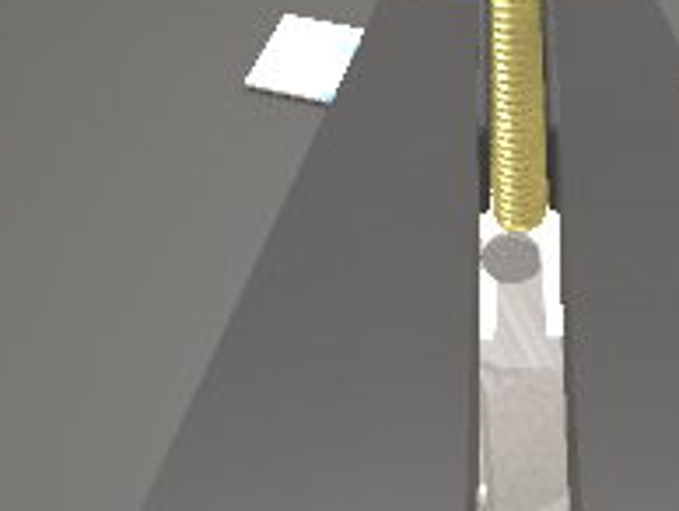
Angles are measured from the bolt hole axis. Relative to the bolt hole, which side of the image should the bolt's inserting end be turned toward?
Right
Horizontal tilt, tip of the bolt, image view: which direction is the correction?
Right
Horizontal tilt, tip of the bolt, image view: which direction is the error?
Left
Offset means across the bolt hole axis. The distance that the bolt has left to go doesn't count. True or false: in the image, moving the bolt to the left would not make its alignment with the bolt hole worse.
True
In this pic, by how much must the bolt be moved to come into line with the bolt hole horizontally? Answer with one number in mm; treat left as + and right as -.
+1 mm
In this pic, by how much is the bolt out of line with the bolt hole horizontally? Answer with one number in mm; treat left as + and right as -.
-1 mm
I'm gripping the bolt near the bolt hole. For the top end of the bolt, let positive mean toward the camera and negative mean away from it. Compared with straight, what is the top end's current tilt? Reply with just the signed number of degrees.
-2
